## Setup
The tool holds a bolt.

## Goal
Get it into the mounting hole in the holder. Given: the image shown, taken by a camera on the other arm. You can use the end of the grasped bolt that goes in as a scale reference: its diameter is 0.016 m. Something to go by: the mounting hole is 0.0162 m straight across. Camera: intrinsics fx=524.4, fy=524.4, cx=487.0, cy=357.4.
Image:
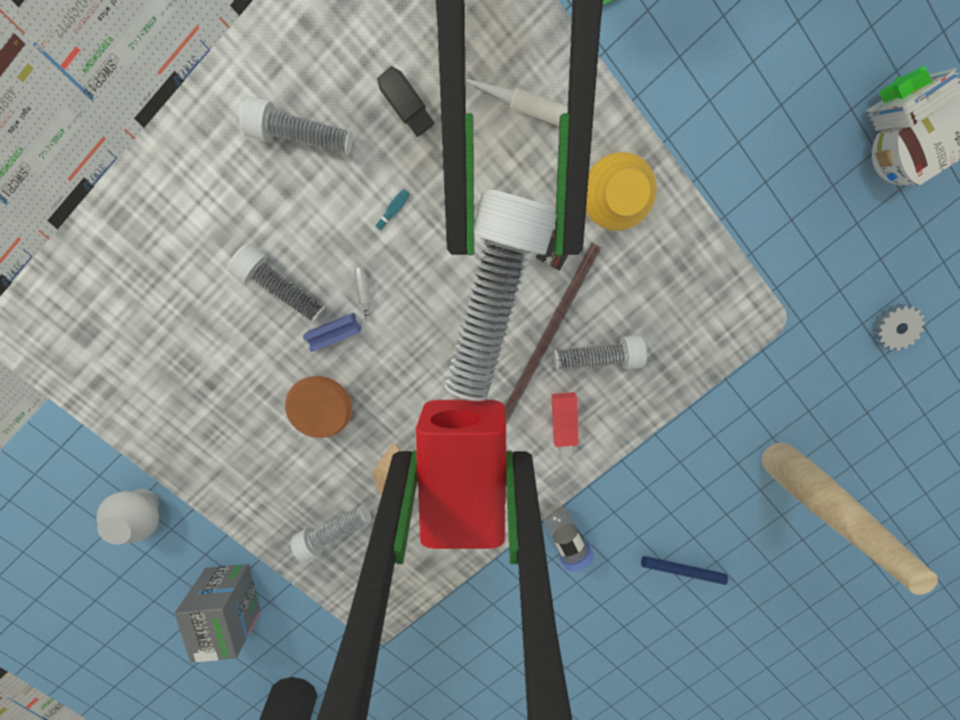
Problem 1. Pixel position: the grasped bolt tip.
x=465, y=392

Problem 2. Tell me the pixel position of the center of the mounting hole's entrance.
x=455, y=418

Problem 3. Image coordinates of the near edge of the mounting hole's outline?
x=455, y=428

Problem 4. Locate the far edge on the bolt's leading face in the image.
x=465, y=385

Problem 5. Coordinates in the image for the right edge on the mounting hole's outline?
x=480, y=418

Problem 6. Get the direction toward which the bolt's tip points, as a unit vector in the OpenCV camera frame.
[-0.27, 0.93, 0.25]

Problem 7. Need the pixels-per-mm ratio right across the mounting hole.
3.1

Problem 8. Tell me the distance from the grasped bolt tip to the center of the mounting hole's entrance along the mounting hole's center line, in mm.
3.7

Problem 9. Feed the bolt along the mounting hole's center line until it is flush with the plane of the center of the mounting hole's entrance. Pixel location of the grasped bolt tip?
x=465, y=402

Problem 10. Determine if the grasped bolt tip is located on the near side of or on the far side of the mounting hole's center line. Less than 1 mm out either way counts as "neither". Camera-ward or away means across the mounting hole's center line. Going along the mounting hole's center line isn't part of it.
Far side

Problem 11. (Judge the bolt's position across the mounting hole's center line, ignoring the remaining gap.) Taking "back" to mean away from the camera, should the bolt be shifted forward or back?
forward

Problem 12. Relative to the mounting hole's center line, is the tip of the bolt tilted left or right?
Left

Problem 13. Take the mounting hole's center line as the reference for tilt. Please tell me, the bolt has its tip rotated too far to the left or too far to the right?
Too far to the left.

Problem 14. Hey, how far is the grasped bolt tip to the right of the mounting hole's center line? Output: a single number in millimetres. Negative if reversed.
3.5

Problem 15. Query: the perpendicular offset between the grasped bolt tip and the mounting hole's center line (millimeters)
15.3
